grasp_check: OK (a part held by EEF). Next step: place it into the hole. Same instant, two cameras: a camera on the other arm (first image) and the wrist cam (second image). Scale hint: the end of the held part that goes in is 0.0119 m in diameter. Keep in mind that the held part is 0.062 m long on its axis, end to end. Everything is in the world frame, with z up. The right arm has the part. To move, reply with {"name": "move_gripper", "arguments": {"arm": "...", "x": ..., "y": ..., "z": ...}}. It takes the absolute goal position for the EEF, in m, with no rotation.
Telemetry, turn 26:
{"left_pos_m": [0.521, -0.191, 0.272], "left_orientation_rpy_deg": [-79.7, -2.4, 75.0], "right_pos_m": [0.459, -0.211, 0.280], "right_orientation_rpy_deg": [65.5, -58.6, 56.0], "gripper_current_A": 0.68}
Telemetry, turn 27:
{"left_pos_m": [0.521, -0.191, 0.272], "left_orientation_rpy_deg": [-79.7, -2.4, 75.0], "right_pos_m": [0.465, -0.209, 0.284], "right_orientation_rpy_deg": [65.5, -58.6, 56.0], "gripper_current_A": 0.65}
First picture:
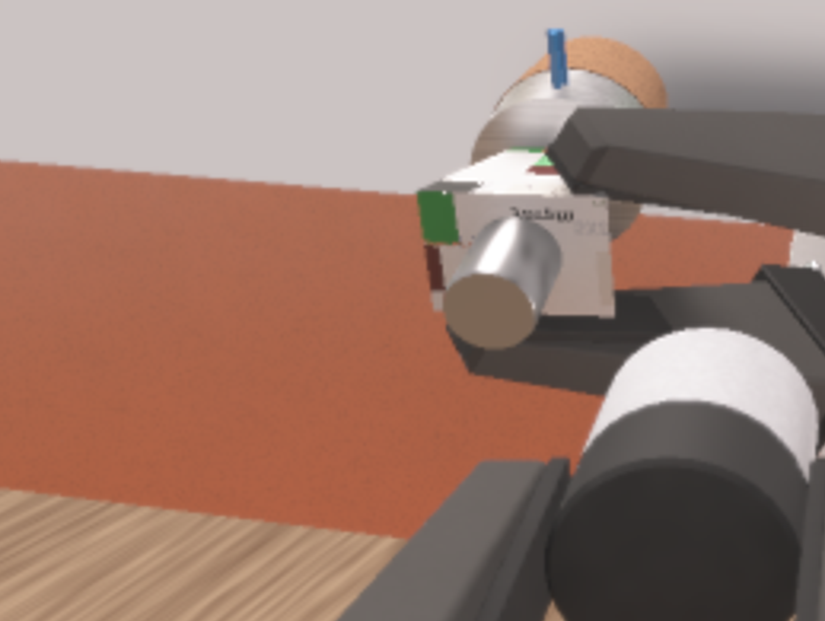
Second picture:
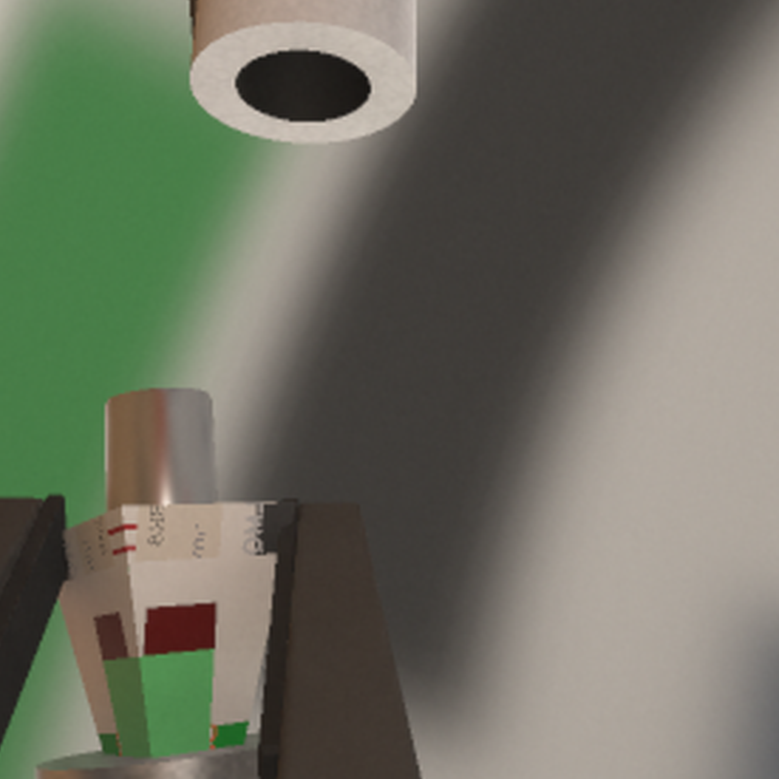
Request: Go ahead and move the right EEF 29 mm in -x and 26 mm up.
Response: {"name": "move_gripper", "arguments": {"arm": "right", "x": 0.436, "y": -0.209, "z": 0.310}}
